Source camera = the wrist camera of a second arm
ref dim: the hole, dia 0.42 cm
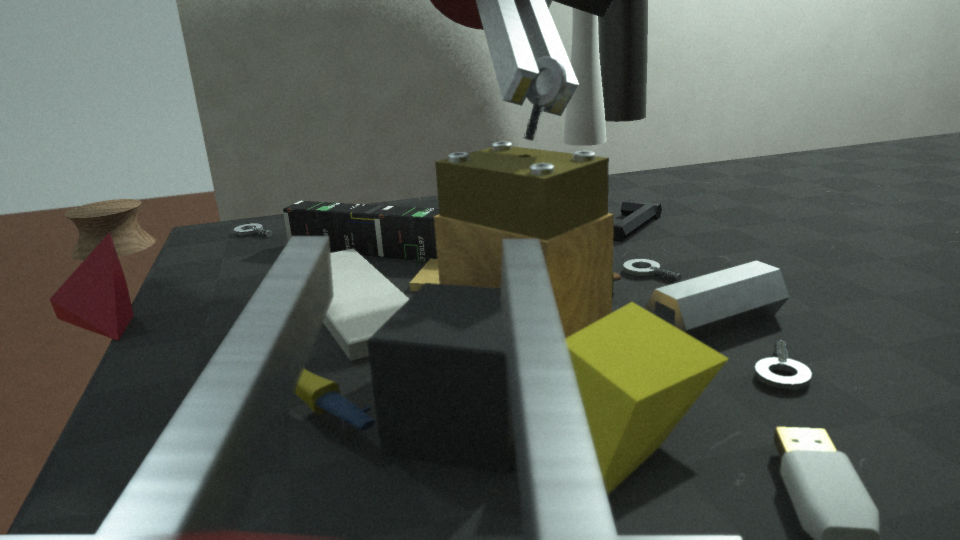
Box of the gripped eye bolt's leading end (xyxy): [522, 138, 534, 141]
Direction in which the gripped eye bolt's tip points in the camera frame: [-0.26, 0.93, 0.26]
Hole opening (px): [524, 155]
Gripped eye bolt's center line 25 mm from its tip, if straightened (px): [526, 59]
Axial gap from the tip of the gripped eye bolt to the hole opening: 5 mm
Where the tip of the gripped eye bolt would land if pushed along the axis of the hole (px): [528, 154]
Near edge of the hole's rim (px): [524, 157]
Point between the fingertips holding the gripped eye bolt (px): [541, 95]
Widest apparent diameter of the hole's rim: 13 px
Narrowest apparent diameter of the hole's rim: 3 px
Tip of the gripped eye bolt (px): [528, 139]
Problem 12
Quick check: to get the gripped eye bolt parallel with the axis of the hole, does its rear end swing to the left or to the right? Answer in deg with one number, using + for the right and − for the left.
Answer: -18
